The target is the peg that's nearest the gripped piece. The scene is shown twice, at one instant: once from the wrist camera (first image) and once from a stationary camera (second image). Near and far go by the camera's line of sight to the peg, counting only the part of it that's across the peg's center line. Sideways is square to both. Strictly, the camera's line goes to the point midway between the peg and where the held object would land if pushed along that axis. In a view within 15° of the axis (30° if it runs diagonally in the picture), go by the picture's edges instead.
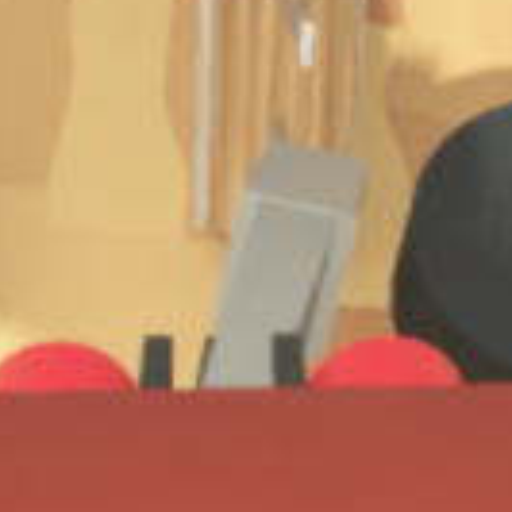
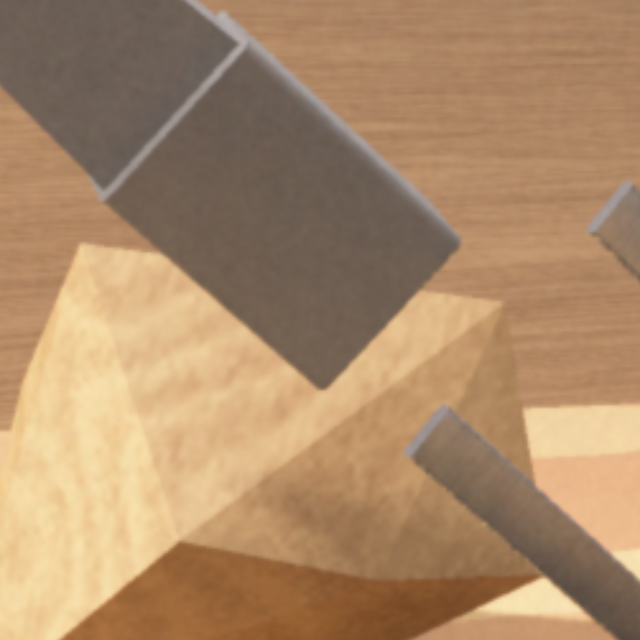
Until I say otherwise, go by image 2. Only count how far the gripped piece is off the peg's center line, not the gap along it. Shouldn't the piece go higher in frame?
No
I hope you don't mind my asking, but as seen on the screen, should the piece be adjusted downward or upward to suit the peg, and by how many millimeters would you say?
Downward, 5.6 mm
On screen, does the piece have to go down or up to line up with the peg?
Down
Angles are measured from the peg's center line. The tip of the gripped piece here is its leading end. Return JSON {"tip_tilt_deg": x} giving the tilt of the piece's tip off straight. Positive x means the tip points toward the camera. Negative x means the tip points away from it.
{"tip_tilt_deg": 9}
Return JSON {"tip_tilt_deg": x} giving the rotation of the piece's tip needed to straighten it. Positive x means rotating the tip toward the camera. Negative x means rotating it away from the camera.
{"tip_tilt_deg": -9}
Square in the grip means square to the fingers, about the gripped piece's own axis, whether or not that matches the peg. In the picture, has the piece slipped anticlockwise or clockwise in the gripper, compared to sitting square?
clockwise
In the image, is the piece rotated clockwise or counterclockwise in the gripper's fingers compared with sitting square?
clockwise
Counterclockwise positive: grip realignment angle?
+12°
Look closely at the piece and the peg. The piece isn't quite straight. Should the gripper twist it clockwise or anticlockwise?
anticlockwise
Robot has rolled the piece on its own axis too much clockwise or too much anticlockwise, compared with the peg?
clockwise
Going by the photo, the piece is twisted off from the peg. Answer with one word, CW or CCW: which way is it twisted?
CW
